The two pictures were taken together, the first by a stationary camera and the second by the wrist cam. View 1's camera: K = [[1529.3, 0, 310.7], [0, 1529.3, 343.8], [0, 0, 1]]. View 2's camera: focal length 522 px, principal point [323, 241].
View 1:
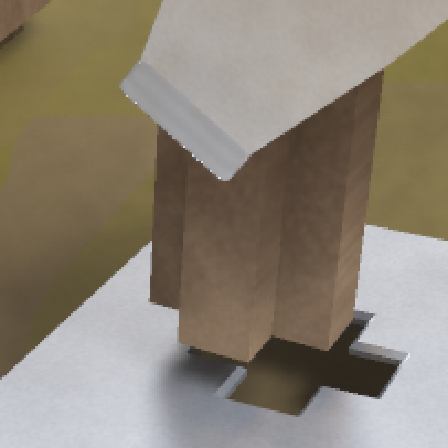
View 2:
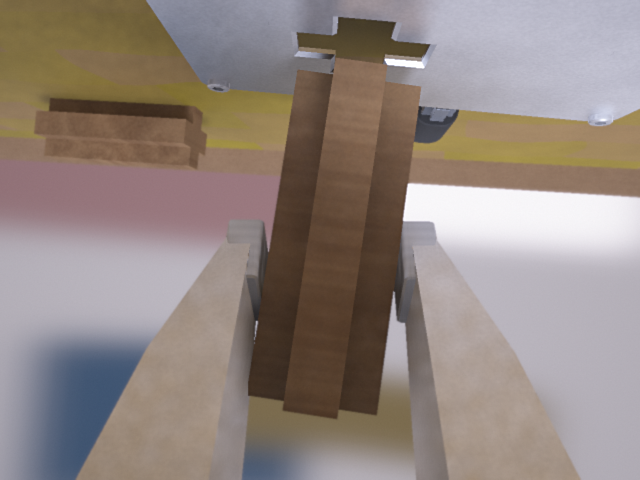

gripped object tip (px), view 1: [251, 310]
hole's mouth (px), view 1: [298, 353]
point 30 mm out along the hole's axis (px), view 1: [300, 181]
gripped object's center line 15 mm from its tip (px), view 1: [258, 224]
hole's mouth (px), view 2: [361, 50]
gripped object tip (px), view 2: [357, 87]
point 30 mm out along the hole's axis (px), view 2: [350, 176]
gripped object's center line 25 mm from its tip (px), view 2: [343, 184]
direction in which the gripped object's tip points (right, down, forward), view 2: [0.15, -0.99, 0.09]
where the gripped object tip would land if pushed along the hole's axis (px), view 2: [360, 63]
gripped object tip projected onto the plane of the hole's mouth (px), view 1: [251, 343]

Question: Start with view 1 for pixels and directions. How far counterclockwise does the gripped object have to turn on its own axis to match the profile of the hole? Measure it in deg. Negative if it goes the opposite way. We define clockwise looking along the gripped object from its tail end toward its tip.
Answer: -1

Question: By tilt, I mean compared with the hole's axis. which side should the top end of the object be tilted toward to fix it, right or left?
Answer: left

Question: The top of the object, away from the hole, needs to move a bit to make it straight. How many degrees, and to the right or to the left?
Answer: 5° to the left

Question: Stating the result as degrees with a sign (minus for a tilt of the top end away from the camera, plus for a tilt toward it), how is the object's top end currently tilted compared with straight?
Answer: -2°

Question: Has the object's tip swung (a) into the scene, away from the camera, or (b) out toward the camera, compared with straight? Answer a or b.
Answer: b

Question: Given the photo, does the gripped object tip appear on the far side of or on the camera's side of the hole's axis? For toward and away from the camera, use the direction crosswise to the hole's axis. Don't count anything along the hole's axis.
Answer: far side

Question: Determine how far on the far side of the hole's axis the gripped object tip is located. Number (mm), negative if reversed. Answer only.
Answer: 3

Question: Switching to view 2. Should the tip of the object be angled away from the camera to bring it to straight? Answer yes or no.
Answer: no

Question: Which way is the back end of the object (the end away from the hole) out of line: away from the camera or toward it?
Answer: Toward it

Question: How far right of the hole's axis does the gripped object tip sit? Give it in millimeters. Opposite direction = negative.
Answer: 0
